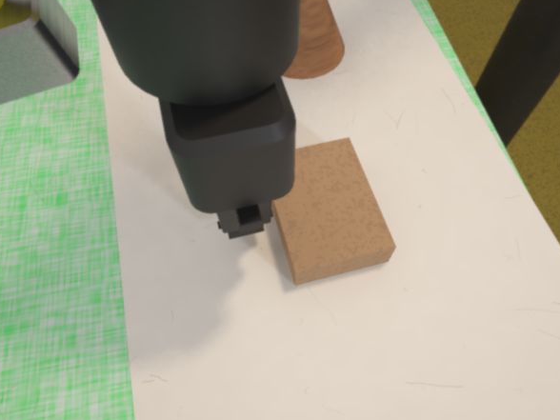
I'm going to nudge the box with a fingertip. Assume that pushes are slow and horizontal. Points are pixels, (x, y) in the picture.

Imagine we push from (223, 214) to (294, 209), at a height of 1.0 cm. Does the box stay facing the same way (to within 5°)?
Yes
